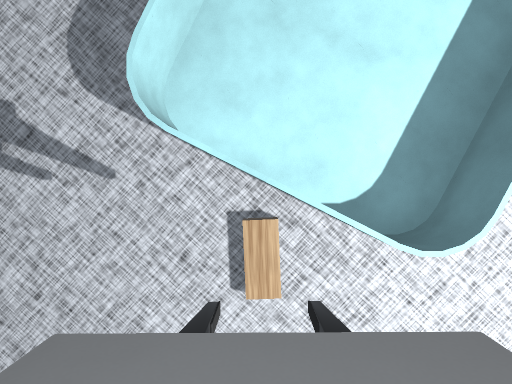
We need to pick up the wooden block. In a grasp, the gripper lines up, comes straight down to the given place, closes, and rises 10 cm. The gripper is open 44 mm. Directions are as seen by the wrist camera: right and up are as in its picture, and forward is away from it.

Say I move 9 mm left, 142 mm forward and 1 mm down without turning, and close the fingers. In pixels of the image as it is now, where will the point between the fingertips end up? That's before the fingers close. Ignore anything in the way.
[251, 251]

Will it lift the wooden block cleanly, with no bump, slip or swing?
No.
